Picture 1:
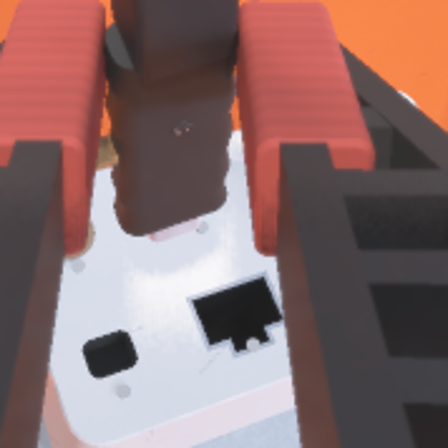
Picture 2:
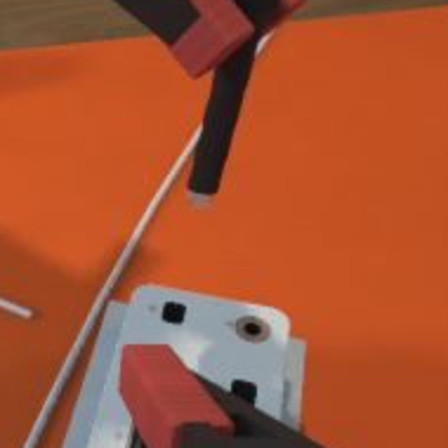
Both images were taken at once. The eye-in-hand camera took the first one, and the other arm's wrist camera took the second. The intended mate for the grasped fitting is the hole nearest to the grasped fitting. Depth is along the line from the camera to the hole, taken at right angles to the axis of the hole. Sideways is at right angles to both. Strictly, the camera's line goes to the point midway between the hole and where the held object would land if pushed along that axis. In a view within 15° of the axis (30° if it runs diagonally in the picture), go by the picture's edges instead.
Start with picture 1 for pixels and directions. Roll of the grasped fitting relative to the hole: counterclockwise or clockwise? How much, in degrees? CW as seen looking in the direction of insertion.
1 degree clockwise
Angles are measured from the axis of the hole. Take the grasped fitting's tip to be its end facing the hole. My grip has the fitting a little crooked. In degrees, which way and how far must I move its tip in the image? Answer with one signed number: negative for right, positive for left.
7°
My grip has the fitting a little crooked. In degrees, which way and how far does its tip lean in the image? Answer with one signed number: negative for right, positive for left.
-7°
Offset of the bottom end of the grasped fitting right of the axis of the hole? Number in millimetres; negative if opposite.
2.4
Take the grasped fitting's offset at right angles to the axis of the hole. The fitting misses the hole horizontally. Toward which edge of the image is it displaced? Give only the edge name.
right
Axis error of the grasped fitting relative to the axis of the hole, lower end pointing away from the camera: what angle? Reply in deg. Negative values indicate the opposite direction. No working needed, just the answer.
3
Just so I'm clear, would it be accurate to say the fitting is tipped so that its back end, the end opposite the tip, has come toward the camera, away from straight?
Yes
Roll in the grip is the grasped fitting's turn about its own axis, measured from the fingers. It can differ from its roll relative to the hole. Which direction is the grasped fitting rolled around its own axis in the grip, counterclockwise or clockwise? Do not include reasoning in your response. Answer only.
Counterclockwise
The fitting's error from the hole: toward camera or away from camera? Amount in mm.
Away from camera, 2.4 mm.
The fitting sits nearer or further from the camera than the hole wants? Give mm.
Further, 2.4 mm.
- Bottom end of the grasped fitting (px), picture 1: [170, 218]
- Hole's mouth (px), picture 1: [110, 354]
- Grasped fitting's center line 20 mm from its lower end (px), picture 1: [170, 139]
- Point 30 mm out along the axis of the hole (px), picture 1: [134, 271]
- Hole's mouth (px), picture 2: [173, 312]
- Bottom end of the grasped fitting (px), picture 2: [199, 199]
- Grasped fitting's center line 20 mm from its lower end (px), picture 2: [222, 112]
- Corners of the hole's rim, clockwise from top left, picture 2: [165, 300], [187, 304], [182, 325], [159, 320]
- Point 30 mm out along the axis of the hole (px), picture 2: [191, 230]
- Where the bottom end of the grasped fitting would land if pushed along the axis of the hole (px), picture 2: [173, 322]
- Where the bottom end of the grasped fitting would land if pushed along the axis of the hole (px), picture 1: [130, 343]
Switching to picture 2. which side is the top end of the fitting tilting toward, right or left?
right
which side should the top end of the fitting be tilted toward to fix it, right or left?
left
